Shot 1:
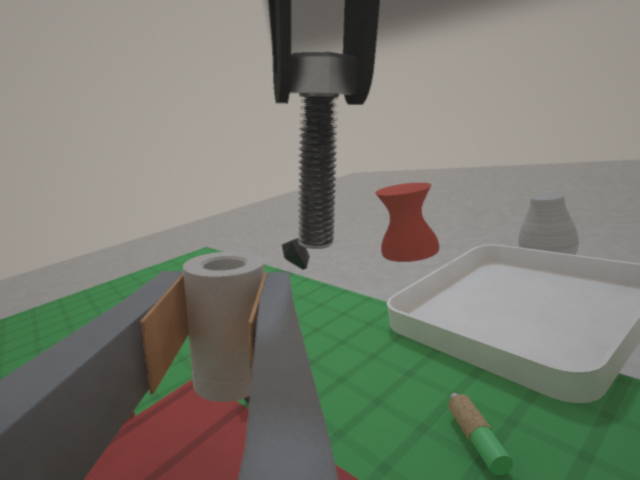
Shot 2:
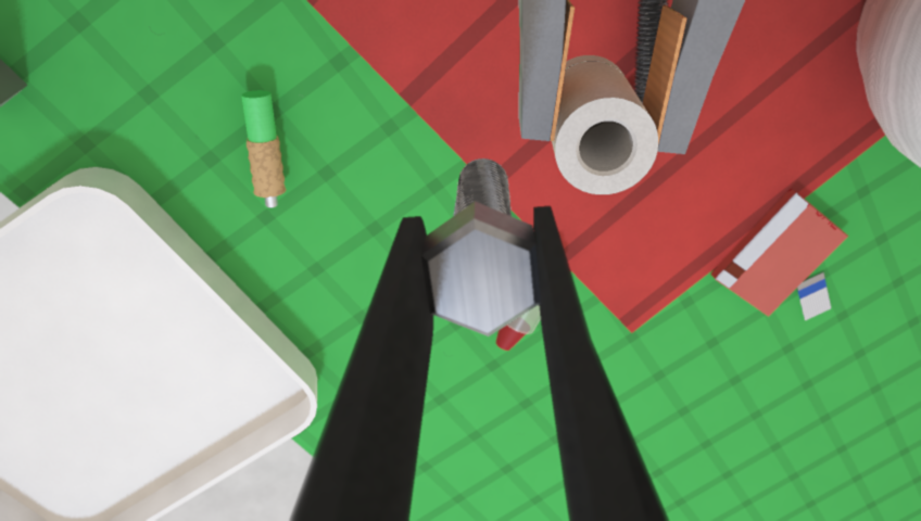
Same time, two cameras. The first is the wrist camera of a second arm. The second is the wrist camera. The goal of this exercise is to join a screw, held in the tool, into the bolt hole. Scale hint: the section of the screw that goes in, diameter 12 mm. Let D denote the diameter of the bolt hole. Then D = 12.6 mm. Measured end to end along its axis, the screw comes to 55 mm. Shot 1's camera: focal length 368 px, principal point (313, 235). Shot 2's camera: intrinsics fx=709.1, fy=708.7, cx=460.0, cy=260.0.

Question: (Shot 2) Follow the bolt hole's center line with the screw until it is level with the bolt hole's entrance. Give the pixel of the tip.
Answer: (483, 175)

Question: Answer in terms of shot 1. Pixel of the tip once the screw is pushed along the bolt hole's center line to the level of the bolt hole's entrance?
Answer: (315, 253)

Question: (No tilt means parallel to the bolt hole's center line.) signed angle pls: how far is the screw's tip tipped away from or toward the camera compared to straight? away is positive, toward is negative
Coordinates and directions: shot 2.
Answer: +6°

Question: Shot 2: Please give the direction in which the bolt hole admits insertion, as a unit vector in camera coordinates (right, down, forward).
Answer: [0.03, -0.49, 0.87]

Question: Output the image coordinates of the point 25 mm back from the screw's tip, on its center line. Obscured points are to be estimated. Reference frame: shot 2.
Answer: (482, 218)

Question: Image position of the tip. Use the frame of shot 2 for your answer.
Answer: (483, 181)

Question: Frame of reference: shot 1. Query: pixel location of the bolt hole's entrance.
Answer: (224, 262)

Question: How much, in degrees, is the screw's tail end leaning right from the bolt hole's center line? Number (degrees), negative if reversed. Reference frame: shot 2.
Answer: 1

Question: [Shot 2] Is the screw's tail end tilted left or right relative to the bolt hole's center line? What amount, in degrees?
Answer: 1° right

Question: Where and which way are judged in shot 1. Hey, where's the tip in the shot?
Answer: (315, 242)

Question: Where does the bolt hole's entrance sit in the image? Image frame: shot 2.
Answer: (606, 147)

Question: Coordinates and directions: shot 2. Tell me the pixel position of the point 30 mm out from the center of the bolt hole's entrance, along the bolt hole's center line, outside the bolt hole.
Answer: (629, 202)

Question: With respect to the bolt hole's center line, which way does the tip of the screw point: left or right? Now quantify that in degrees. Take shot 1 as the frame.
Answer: 0°
